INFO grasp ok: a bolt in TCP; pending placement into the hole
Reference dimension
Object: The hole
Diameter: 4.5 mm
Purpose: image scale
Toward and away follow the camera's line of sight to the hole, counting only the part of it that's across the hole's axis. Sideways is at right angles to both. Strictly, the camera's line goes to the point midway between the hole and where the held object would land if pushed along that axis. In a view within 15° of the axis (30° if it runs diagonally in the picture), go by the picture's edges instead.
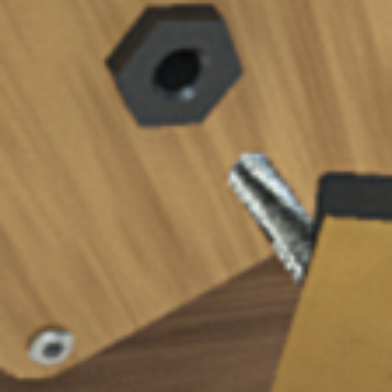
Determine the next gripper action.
It's lined up and straight, so push it straight in.
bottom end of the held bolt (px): [248, 170]
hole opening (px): [181, 75]
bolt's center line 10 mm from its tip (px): [301, 245]
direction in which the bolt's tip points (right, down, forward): [-0.48, -0.70, 0.54]
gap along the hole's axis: 14.1 mm
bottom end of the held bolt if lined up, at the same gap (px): [248, 170]
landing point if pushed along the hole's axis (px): [181, 75]
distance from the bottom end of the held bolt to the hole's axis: 0.0 mm
